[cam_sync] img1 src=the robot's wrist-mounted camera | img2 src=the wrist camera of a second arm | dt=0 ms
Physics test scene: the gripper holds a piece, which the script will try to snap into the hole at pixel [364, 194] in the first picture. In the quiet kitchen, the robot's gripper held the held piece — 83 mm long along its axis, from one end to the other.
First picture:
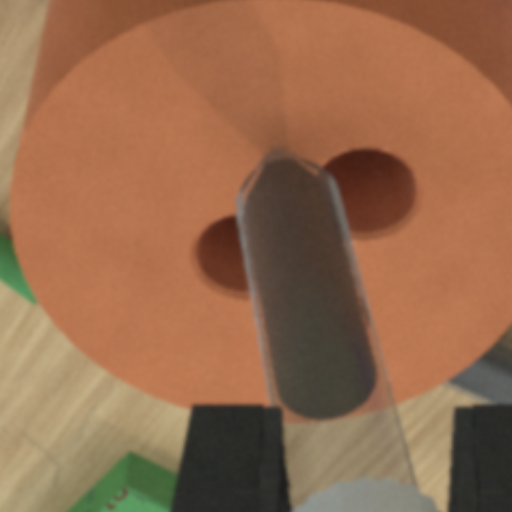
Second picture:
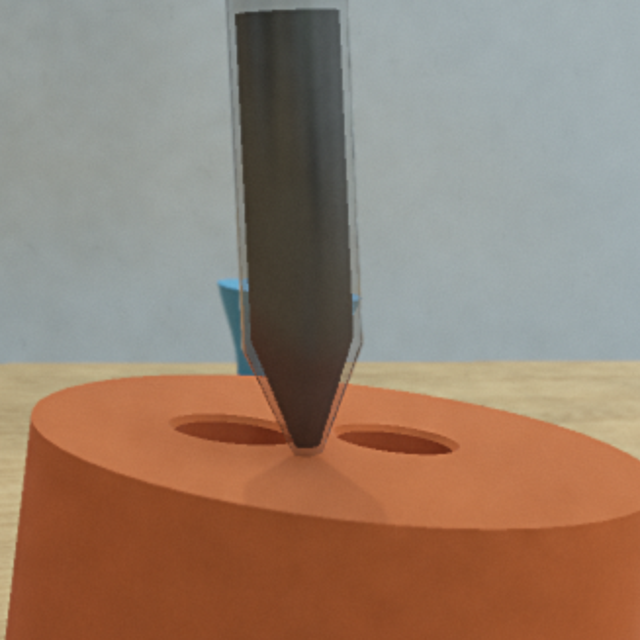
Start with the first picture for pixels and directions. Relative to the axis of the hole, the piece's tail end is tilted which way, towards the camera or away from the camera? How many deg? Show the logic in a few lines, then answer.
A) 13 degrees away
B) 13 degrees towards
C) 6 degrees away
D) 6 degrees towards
If it were straight, the piece would be seen about 36° from end-on
It's seen about 30° from end-on
Its tail end leans 36 - 30 = 6° towards the camera, so its tip points away from the camera
Answer: D
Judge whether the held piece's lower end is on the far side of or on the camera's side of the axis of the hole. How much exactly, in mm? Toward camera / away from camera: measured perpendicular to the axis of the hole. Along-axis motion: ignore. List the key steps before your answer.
The first picture: tip at (277, 157), hole at (364, 194)
The second picture: tip at (307, 452), hole at (235, 428)
Let g be the gap along the axis, d the offset away from the first picture's camera, and s the offset to the right in the first picture
s ≈ -11.0 mm
In the first picture it looks -5.0 mm out along the axis: 0.61 g + 0.79 d + 0.04 s = -5.0
In the second picture it looks -1.7 mm out along the axis: 0.98 g + 0.19 d + 0.08 s = -1.7
Solving: g = 0.3 mm, d = -6.0 mm
Answer: 6.0 mm to the camera's side
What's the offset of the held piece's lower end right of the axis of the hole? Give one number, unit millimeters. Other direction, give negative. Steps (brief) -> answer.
Tip at (277, 157), hole at (364, 194)
Gap along the axis ≈ 0.4 mm
Pushed straight in, it lands at (277, 155)
Its miss has a component of 86.7 px left
Scale that way ≈ 7.87 px/mm
Offset = 86.7 / 7.87 = 11.0 mm
Answer: -11.0
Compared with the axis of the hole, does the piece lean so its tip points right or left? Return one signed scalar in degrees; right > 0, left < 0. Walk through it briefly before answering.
Tip at (277, 157)
50 mm back along its center line: (332, 404)
If it were straight, that would be at (270, 448)
The difference has a component of 62.8 px right
At about 9.76 px/mm, that's 62.8 / 9.76 = 6.4 mm
Its tail end leans asin(6.4 / 50) = 7° that way, so its tip points left
Answer: -7
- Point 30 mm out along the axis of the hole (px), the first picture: (370, 355)
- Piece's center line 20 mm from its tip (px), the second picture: (298, 263)
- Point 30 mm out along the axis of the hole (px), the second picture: (266, 162)
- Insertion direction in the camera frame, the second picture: [-0.12, 0.99, 0.01]
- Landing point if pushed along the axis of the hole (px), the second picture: (307, 456)
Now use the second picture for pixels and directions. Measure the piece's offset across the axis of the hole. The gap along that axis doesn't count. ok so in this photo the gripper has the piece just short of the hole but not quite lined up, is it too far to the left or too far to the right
too far to the right
